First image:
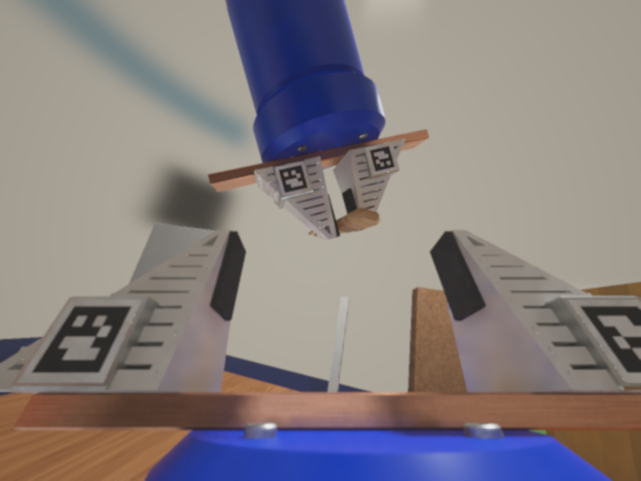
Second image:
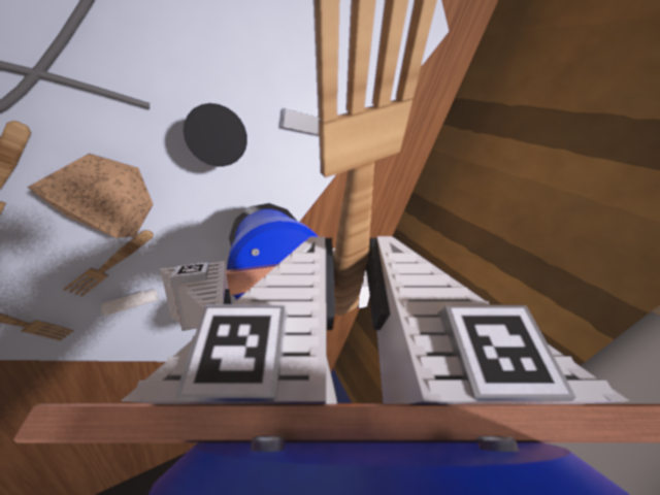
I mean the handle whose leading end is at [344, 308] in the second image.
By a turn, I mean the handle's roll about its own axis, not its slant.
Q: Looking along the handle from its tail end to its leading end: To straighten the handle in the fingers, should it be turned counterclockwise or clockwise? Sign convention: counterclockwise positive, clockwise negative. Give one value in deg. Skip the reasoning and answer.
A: -29
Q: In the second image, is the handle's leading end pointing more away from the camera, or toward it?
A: away
